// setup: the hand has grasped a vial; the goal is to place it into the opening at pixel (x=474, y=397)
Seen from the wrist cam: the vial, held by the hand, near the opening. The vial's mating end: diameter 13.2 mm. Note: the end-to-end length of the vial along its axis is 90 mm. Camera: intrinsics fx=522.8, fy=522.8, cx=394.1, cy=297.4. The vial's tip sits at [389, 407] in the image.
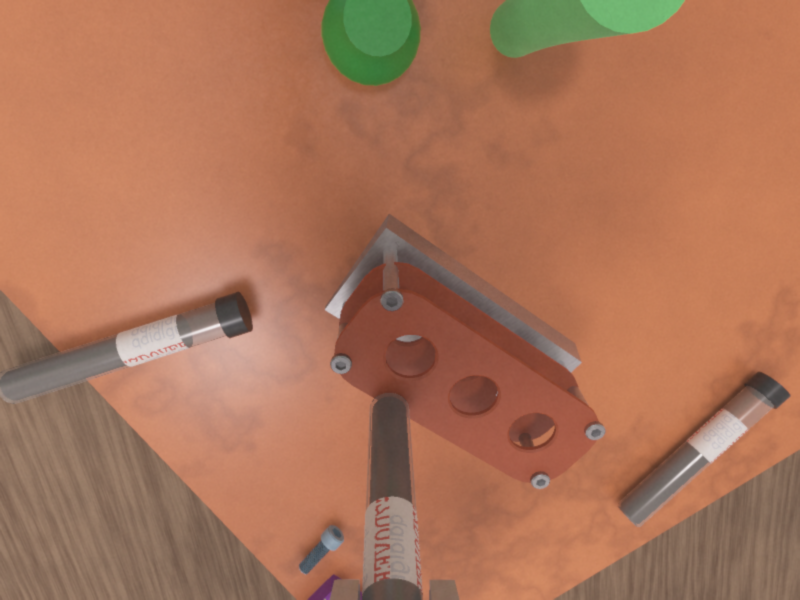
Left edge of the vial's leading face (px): [371, 409]
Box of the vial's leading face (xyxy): [371, 392, 407, 421]
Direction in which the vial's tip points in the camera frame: [-0.02, -0.43, 0.90]
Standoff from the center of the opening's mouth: 1.5 mm
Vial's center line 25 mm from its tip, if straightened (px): [390, 461]
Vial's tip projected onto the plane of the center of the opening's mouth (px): [389, 404]
